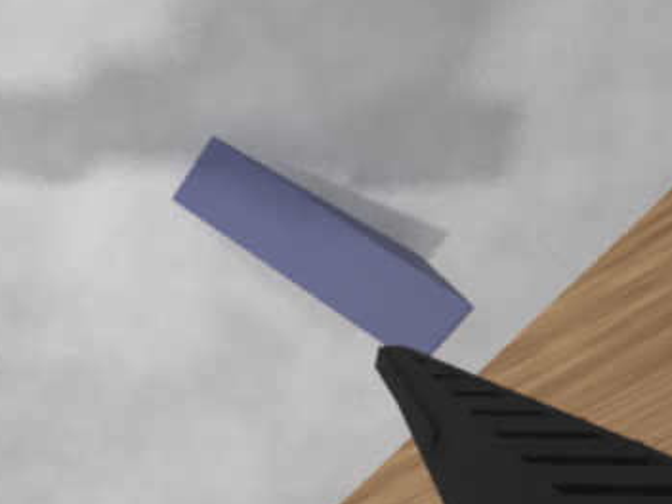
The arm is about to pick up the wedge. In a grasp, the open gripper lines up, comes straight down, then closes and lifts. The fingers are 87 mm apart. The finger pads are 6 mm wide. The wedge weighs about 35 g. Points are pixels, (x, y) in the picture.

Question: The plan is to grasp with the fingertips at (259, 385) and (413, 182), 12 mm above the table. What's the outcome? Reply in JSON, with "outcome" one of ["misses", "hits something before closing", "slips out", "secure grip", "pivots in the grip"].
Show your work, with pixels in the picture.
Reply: Way in: clear.
The fingers overlap it by 14 mm from their tips.
Width at the pads: 24 mm
Once gripped, the pads press on it head-on.
Weight: about 35 g
Center of mass: (338, 257), 5 mm horizontally from the middle of where it's gripped
The pads can hold that.
Answer: {"outcome": "secure grip"}
